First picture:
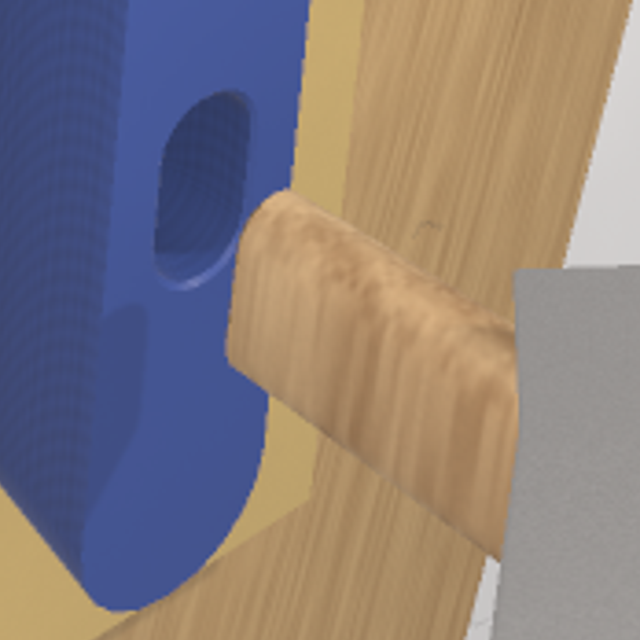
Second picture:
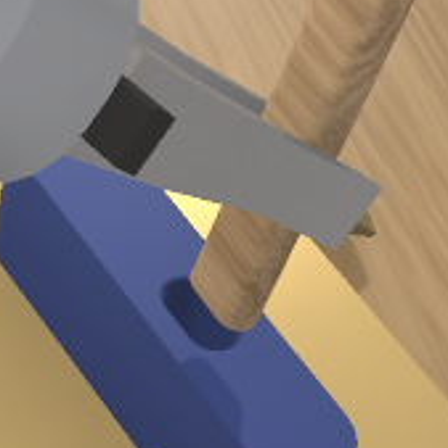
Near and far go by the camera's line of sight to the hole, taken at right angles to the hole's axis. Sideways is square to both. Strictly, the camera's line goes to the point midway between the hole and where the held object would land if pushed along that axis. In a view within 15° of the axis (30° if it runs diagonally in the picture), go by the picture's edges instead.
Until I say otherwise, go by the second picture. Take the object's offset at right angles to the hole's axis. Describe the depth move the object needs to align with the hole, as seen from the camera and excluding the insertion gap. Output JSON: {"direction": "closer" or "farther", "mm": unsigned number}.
{"direction": "farther", "mm": 3}
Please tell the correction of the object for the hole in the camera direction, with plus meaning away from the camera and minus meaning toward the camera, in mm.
+3 mm
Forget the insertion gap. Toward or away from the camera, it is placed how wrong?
Too much toward the camera
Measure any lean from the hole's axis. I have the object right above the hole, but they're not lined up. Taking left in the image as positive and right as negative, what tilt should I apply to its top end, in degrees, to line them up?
6°
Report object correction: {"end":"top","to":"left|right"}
{"end":"top","to":"left"}
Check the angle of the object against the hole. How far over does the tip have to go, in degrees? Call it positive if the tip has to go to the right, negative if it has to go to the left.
+6°
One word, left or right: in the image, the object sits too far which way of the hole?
right
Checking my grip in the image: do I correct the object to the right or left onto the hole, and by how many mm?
Left, 3 mm
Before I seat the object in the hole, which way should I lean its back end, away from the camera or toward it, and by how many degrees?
Toward the camera, by 5 degrees.
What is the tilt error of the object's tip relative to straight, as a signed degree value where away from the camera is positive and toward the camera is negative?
-5°
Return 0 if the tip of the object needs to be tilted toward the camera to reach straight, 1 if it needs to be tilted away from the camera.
1
